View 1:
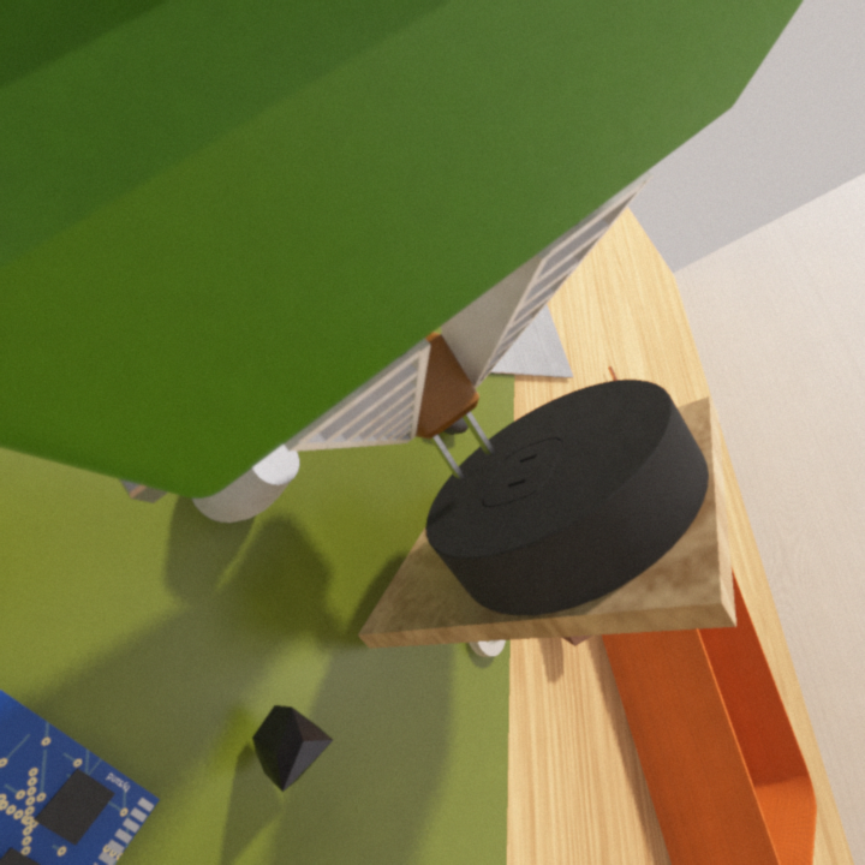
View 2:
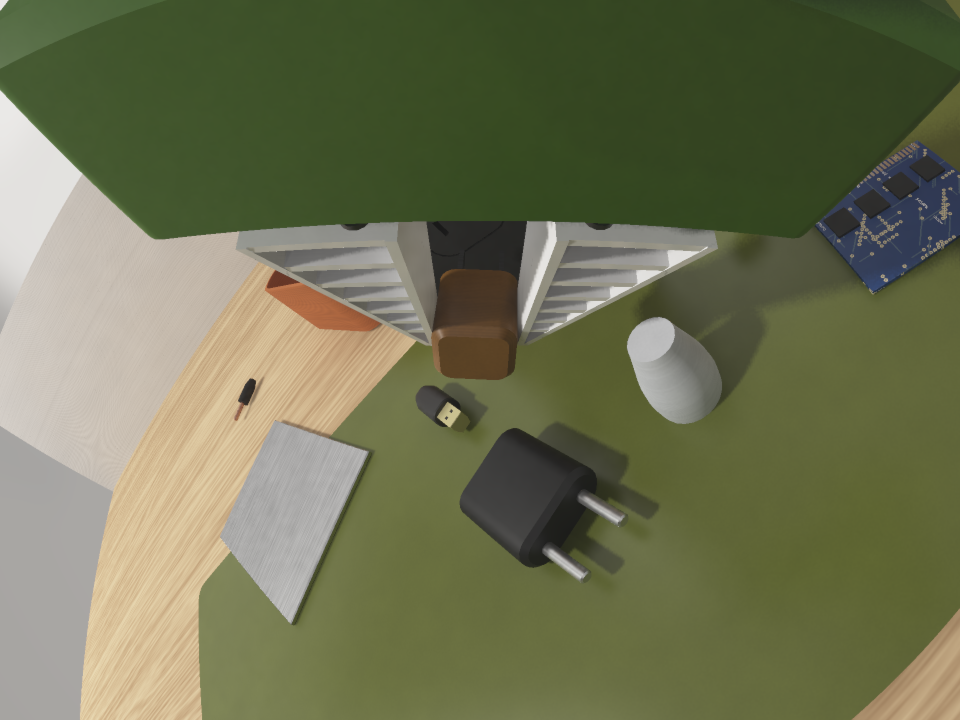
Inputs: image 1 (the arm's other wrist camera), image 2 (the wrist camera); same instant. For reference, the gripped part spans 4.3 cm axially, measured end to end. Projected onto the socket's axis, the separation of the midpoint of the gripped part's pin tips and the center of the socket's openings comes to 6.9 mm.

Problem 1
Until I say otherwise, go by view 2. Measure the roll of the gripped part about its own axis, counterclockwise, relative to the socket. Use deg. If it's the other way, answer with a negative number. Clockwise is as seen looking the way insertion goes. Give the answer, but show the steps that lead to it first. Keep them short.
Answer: Across its tip, its midline runs from (460, 255) to (504, 257)
Matched to the socket, that would run from (465, 266) to (499, 246)
So it's rolled about 40° clockwise
Answer: -40
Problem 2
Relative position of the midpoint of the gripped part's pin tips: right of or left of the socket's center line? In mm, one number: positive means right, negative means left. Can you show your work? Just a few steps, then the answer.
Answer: Tip at (482, 256), socket at (455, 217)
Gap along the axis ≈ 6.9 mm
Pushed straight in, it lands at (482, 244)
Its miss has a component of 26.7 px right
Scale that way ≈ 3.06 px/mm
Offset = 26.7 / 3.06 = 8.7 mm
Answer: 8.7
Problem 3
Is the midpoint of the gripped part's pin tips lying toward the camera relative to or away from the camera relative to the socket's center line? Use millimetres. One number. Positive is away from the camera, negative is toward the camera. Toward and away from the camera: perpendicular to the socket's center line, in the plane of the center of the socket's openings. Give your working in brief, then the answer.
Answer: View 2: tip at (482, 256), socket at (455, 217)
View 1: tip at (475, 465), socket at (521, 470)
Let g be the gap along the axis, d the offset away from view 2's camera, and s the offset to the right in view 2
s ≈ 8.7 mm
In view 2 it looks 11.9 mm out along the axis: 0.54 g + 0.84 d - 0.04 s = 11.9
In view 1 it looks 9.4 mm out along the axis: 0.91 g + 0.39 d - 0.11 s = 9.4
Solving: g = 7.1 mm, d = 10.0 mm
Answer: 10.0
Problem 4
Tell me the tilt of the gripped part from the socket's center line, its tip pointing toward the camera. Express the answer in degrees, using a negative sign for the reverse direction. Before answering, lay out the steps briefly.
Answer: If it were straight, the gripped part would be seen about 37° from end-on
It's seen about 39° from end-on
Its back end leans 39 - 37 = 2° away from the camera, so its tip points toward the camera
Answer: 2
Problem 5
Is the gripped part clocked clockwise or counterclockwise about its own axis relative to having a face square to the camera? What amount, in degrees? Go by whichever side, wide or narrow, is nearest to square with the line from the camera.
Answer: 3 deg counterclockwise
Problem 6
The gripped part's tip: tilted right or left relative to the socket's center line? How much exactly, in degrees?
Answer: 3 deg right
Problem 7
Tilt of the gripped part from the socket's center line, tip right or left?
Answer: right
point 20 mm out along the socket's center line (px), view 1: (486, 419)
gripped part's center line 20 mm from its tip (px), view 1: (442, 413)
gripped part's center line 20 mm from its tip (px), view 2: (478, 299)
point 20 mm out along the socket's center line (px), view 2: (453, 254)
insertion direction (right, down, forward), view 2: [-0.01, -0.75, 0.66]
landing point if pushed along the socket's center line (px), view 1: (487, 482)
